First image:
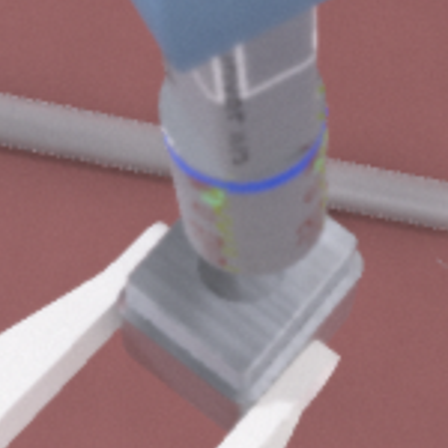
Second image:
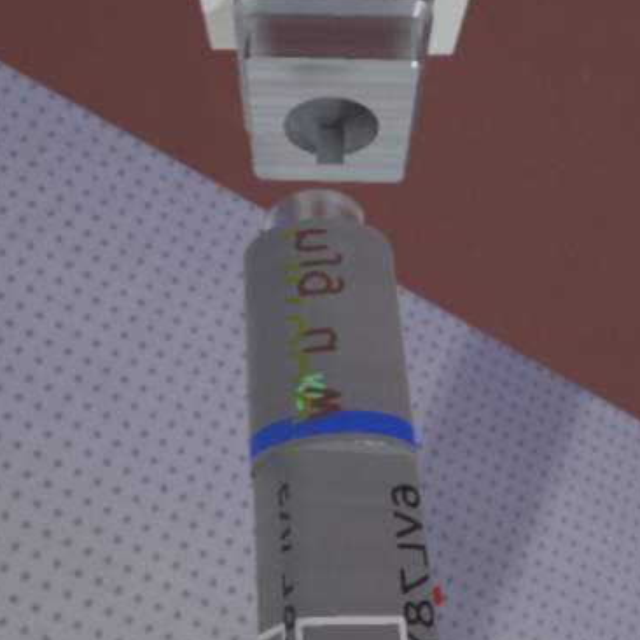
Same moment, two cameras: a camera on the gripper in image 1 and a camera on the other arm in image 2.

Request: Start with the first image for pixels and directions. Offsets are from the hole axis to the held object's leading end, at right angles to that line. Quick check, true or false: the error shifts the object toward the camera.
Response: True

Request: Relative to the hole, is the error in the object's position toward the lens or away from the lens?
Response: Toward the lens

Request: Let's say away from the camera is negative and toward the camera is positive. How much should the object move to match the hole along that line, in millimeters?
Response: -1 mm

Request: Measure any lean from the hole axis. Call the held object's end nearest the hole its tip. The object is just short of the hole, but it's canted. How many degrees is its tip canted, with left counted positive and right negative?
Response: -5°

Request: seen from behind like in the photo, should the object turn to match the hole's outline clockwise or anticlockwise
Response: anticlockwise

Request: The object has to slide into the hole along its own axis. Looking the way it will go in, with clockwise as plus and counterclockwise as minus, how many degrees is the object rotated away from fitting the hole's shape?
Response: +22°

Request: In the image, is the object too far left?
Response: No

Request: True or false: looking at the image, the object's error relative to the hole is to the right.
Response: True

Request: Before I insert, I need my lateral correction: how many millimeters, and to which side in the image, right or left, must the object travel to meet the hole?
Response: 1 mm, left
